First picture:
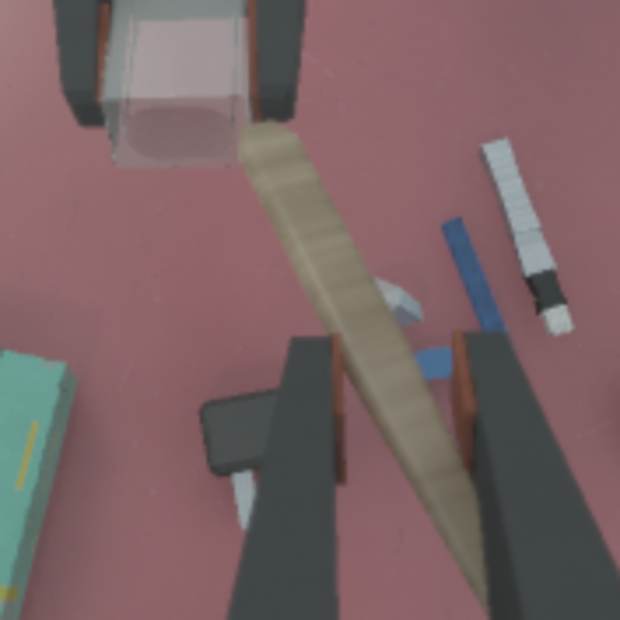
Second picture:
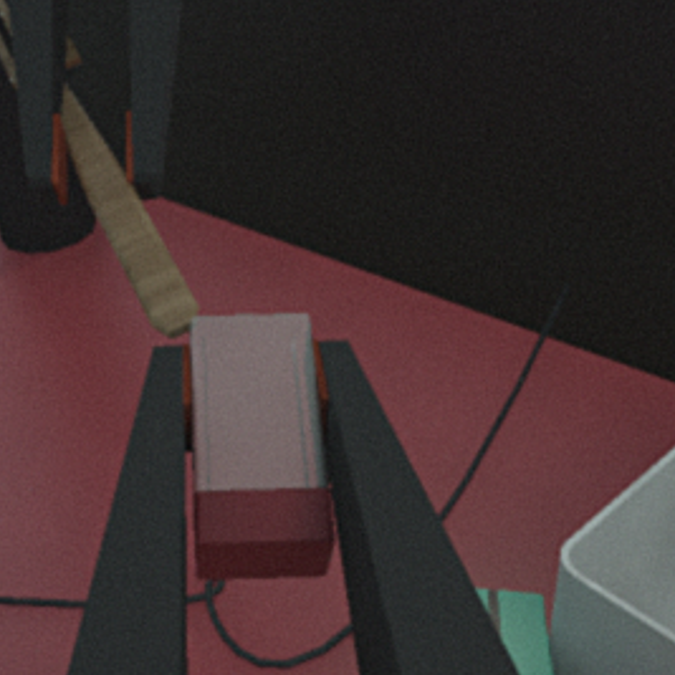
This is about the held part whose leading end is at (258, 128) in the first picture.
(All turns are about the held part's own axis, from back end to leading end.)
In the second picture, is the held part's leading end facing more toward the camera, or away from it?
Toward
